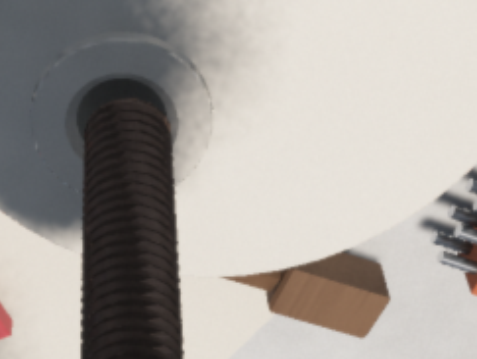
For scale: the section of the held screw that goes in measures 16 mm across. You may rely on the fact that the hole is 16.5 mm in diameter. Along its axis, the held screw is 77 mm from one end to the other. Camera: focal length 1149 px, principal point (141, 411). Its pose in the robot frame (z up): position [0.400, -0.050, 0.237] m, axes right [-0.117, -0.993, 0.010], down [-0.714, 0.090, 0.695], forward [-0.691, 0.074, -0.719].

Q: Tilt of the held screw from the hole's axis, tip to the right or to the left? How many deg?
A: 1 deg left

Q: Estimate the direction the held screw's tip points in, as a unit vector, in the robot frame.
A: [0.17, -0.01, -0.99]

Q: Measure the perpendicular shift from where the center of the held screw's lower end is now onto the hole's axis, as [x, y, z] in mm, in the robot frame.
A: [0.1, 1.0, 0.0]

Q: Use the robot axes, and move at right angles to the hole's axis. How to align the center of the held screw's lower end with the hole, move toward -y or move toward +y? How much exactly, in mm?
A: 1.0 mm +y

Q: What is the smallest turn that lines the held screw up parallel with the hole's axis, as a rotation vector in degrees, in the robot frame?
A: [0, 10, 0]

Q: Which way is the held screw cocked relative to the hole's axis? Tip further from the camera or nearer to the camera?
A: Nearer
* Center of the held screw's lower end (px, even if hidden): (127, 131)
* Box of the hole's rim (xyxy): [76, 83, 167, 165]
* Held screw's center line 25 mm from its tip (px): (129, 231)
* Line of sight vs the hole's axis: 30 deg
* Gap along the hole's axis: 2.2 mm
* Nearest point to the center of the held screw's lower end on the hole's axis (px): (121, 132)
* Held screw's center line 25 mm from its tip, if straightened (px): (127, 211)
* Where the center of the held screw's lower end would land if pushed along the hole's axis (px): (127, 125)
